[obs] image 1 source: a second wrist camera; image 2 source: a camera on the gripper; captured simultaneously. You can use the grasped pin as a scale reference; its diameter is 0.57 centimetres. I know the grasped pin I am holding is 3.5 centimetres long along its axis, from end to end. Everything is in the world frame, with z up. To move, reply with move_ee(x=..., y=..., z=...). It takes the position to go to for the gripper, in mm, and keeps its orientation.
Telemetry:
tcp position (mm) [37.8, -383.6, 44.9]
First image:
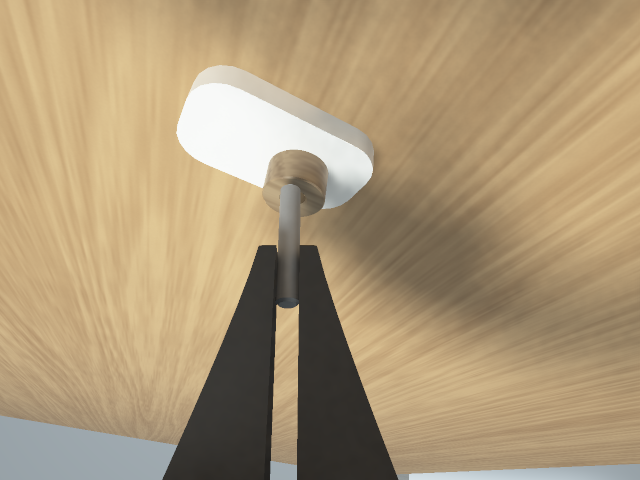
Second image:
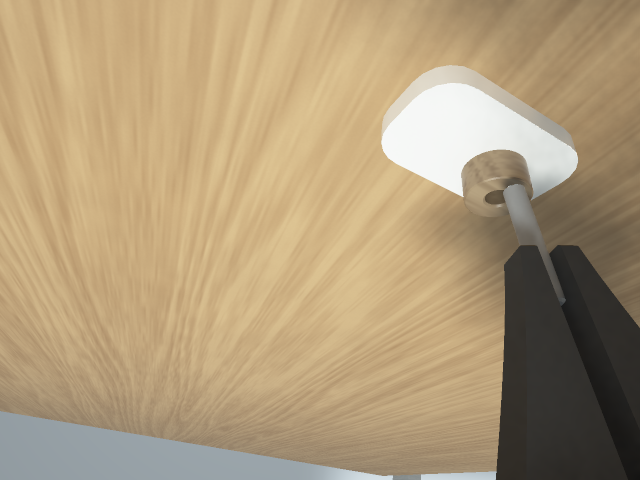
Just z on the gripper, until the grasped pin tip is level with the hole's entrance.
move_ee(x=37.8, y=-383.6, z=40.9)

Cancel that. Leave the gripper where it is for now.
move_ee(x=37.8, y=-383.6, z=44.9)
